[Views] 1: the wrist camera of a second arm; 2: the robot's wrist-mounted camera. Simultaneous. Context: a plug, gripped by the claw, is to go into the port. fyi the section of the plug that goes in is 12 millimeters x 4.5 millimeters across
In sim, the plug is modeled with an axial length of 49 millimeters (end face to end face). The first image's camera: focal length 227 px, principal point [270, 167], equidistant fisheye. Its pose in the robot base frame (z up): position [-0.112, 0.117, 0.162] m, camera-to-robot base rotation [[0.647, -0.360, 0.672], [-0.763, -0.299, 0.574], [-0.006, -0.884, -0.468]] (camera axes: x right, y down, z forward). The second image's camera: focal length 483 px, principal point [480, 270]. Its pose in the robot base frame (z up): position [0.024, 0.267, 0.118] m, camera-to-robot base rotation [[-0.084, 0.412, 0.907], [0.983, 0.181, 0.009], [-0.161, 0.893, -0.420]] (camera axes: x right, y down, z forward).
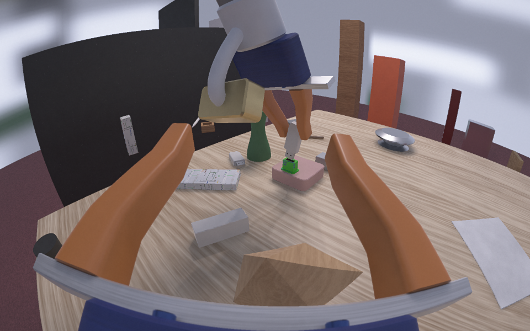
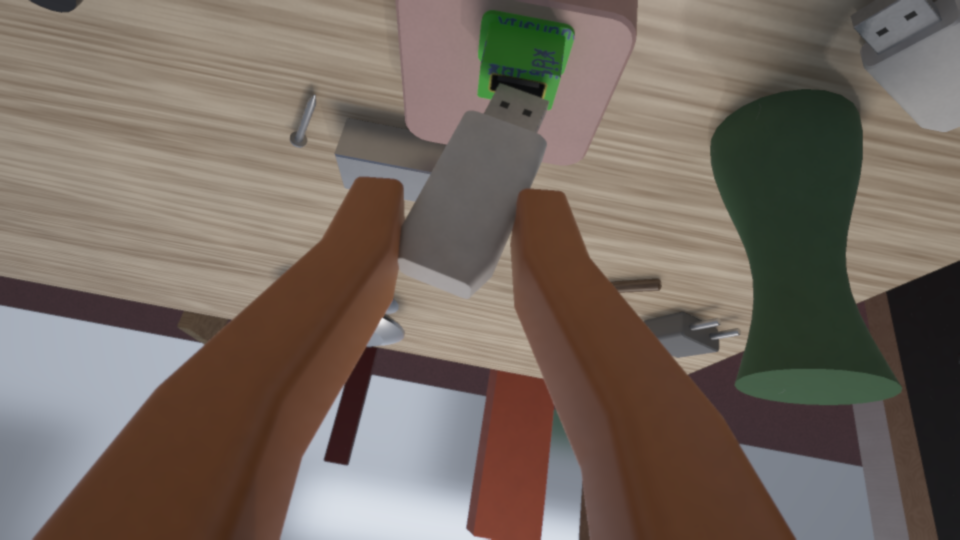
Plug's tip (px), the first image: [289, 157]
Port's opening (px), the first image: [290, 160]
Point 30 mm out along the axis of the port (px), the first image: [291, 138]
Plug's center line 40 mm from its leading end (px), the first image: [295, 130]
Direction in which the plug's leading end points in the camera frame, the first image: [-0.16, 0.79, 0.59]
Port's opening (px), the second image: [517, 87]
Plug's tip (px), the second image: [523, 98]
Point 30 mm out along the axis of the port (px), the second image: [498, 195]
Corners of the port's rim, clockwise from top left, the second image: [492, 73], [546, 84], [541, 99], [489, 90]
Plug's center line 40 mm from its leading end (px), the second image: [453, 239]
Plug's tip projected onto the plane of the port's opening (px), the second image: [524, 88]
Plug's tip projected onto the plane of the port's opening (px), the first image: [289, 159]

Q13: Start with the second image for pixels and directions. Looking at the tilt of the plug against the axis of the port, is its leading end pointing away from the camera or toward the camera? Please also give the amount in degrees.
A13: Away, 0.9°

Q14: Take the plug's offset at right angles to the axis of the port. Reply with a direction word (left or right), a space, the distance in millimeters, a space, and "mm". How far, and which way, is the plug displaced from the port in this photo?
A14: right 1.7 mm

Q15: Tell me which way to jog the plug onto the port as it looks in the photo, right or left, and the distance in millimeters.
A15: Left, 1.7 millimeters

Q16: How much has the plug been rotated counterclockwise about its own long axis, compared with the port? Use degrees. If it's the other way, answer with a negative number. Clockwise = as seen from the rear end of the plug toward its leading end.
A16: 0.7

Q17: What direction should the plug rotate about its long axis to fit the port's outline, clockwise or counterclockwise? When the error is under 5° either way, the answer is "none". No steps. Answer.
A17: none

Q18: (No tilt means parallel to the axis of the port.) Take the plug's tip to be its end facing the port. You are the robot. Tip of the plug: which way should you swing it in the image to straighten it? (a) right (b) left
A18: b

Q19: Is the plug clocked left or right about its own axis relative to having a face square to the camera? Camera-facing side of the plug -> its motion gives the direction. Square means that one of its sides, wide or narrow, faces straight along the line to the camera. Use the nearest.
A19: Left

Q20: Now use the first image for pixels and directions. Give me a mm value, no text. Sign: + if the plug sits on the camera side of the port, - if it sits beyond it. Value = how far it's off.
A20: -0.9

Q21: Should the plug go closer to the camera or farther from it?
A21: Closer
